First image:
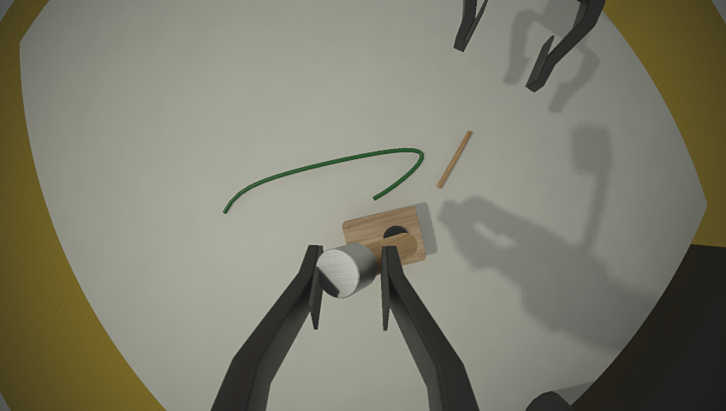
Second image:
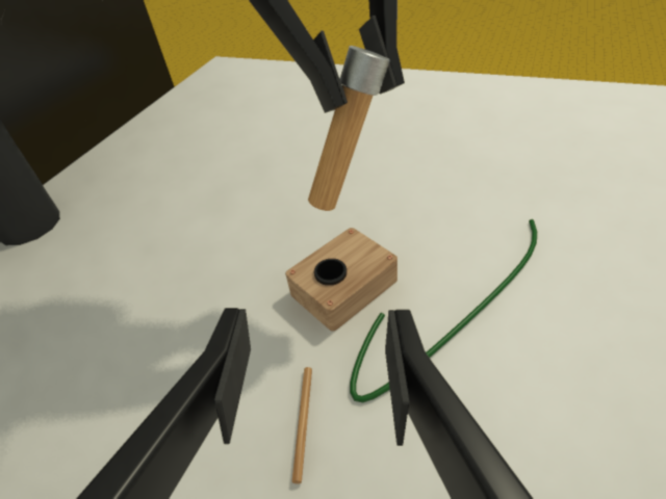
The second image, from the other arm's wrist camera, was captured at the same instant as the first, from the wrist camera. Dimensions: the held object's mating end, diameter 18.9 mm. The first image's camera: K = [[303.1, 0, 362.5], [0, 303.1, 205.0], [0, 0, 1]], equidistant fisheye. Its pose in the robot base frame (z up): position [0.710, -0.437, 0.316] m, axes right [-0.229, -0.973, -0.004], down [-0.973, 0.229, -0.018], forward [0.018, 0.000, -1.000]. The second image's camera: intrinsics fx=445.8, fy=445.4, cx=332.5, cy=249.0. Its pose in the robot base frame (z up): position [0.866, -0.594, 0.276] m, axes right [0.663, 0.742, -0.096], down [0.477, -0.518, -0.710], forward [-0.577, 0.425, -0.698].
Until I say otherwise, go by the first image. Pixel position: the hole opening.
(396, 239)

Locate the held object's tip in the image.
(405, 245)

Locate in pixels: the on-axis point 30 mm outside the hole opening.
(400, 242)

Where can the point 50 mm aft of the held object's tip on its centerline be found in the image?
(377, 257)

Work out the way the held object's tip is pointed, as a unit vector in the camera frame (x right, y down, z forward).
[0.46, -0.02, 0.89]

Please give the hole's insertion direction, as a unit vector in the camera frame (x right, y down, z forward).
[0.00, 0.02, 1.00]

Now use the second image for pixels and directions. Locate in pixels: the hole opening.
(330, 269)

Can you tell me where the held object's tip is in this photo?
(321, 204)

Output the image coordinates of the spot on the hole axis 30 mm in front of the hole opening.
(325, 241)

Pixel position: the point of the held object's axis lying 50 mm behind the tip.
(344, 131)

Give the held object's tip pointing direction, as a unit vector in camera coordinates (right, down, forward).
[-0.29, 0.83, 0.47]

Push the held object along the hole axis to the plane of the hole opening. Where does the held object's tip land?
(330, 270)

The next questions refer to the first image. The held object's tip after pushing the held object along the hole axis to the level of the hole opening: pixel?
(396, 237)

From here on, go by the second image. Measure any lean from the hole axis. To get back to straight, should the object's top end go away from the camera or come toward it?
Toward

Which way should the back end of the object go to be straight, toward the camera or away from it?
Toward the camera, by 13°.

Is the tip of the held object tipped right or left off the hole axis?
Left

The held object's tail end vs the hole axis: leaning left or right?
Right

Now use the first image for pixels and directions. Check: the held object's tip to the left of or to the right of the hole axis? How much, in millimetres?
Right, 0.1 mm

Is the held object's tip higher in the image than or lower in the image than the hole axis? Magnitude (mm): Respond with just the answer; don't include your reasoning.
Higher, 1.2 mm

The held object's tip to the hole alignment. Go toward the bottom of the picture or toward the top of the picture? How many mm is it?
Down, 1.2 mm
